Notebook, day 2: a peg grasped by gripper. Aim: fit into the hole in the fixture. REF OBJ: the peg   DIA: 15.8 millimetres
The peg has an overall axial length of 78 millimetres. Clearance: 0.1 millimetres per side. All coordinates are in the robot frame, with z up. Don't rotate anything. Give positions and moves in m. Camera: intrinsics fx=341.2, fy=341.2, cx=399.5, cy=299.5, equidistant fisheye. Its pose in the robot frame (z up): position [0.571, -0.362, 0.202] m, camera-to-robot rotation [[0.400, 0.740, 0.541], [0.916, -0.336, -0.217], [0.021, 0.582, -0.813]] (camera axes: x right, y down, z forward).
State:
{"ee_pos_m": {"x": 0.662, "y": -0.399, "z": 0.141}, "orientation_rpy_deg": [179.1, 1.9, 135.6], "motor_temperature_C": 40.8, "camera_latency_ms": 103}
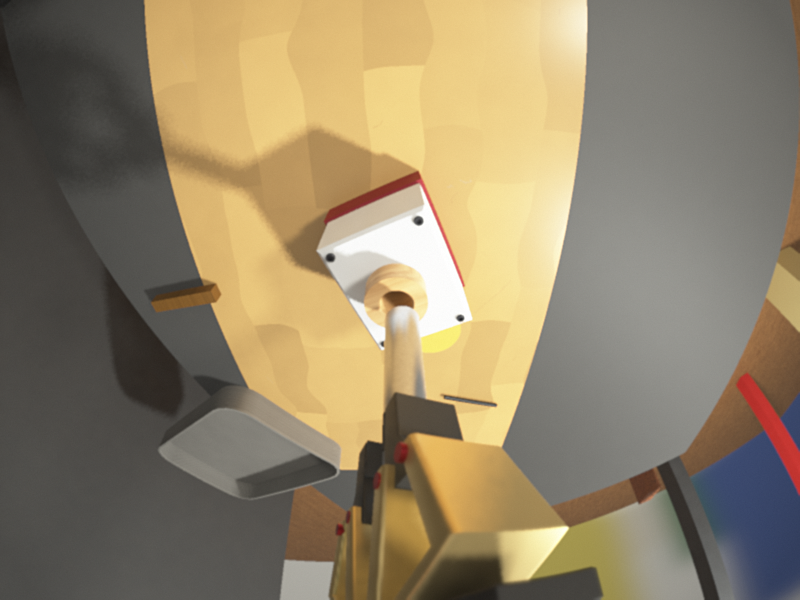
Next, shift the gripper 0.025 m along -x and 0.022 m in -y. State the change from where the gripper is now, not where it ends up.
{"x": -0.025, "y": -0.022, "z": 0.000}

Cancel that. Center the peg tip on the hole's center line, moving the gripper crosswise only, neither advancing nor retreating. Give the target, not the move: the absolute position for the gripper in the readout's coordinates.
{"x": 0.660, "y": -0.401, "z": 0.141}
